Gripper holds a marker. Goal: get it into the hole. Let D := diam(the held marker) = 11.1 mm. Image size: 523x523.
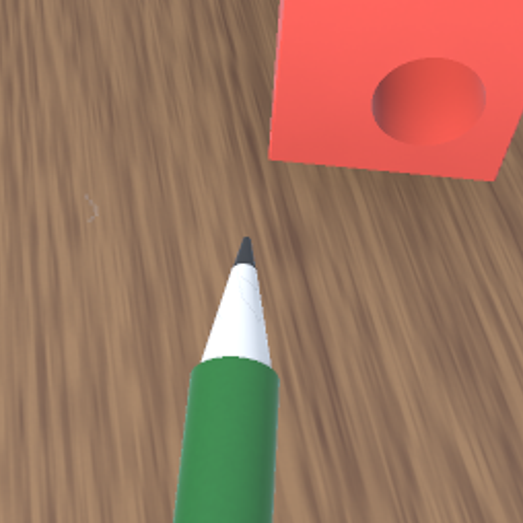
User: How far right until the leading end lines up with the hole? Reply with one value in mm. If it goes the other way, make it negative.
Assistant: 26.5

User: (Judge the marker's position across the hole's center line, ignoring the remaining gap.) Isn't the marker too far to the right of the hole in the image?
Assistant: No

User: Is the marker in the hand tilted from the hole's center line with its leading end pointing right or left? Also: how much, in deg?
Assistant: 0°

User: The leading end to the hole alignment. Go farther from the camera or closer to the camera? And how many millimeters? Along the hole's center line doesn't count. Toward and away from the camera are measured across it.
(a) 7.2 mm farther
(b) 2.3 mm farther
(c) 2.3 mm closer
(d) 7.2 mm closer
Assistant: c

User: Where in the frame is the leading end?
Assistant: x=246, y=239

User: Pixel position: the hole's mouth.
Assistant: x=428, y=103

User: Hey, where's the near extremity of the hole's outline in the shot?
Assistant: x=433, y=57

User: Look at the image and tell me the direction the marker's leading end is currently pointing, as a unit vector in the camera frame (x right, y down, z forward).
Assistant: [0.03, -0.81, 0.59]

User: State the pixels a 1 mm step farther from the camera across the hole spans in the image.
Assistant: 5.1

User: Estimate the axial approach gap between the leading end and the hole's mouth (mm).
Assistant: 25.2 mm

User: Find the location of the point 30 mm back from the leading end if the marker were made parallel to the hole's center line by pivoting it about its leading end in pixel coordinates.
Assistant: x=230, y=431

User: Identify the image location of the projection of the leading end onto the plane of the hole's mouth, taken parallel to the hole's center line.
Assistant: x=257, y=116
